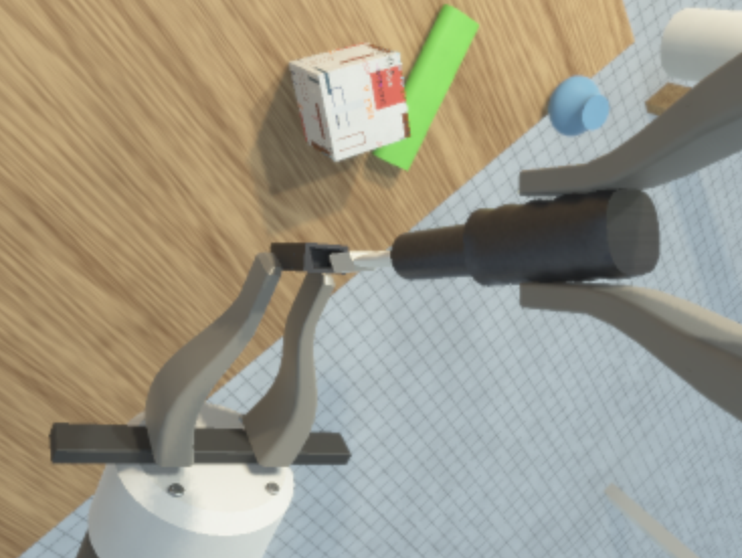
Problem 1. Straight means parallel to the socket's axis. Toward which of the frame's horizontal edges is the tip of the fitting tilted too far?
Toward the bottom edge
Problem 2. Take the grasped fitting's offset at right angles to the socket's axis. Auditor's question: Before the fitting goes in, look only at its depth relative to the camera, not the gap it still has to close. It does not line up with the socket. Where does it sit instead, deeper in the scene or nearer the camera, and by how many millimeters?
Nearer the camera, 2.2 mm
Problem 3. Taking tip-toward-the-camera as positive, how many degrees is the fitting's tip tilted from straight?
8 degrees
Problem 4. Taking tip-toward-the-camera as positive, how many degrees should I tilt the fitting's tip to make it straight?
-8 degrees
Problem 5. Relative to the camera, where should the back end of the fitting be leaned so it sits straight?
Toward the camera
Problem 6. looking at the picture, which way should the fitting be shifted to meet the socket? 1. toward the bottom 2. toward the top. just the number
2
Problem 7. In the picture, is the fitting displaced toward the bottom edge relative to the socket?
Yes
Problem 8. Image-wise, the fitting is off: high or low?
Low
